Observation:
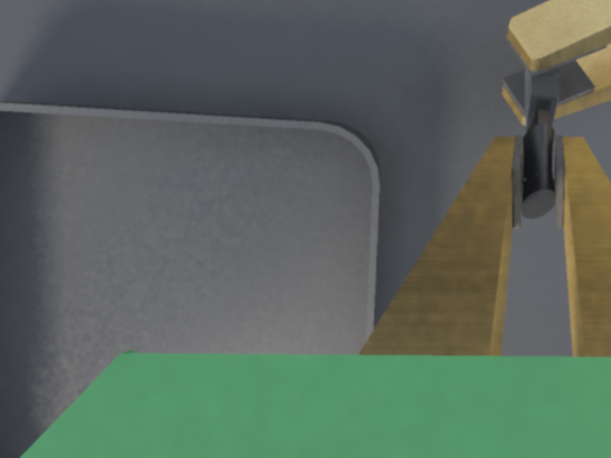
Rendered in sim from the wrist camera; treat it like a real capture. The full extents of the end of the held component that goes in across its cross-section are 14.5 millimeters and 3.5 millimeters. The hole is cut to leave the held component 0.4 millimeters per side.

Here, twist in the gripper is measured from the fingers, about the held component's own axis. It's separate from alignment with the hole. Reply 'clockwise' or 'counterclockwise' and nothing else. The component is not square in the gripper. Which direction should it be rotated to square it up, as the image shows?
counterclockwise
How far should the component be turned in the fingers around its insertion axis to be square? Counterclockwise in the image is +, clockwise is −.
16°
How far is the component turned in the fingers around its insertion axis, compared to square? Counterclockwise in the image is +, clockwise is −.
-16°
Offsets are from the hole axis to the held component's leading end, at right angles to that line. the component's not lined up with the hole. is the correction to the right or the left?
to the right
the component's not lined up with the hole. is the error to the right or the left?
to the left
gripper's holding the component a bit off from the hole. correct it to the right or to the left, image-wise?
to the right
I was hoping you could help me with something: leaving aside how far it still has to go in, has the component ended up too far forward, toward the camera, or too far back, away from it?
forward
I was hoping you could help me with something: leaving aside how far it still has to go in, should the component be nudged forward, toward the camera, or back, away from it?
back
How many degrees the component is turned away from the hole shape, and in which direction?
10° clockwise
